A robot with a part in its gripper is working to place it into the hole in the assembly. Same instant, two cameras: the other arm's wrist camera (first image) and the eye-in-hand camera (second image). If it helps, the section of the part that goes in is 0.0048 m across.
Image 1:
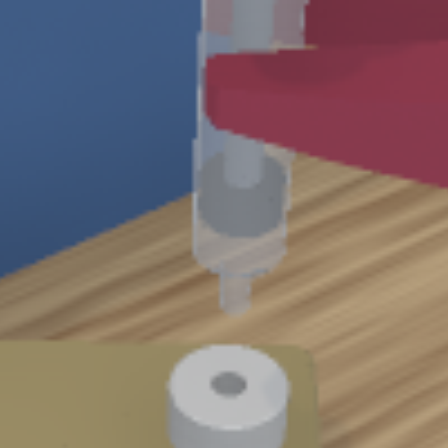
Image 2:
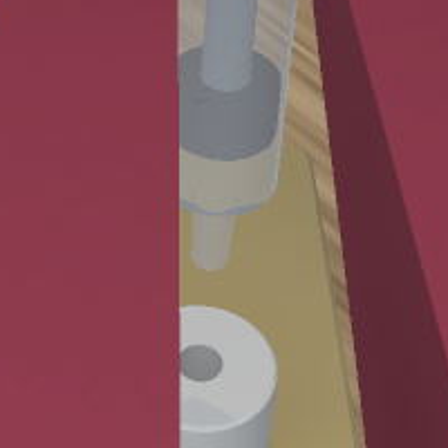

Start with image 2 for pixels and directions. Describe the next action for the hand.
It's lined up and straight, so slide it straight in.
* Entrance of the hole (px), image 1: (228, 384)
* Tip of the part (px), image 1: (234, 307)
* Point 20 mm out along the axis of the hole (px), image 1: (235, 283)
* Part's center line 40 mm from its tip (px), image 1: (248, 76)
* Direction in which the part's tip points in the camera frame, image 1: [0.02, 0.69, 0.72]
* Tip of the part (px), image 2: (209, 257)
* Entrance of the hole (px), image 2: (200, 362)
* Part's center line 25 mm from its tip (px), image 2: (226, 66)
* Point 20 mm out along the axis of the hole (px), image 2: (212, 224)
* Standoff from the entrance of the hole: 15 mm
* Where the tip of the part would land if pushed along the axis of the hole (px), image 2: (200, 363)
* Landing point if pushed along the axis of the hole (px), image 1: (229, 384)
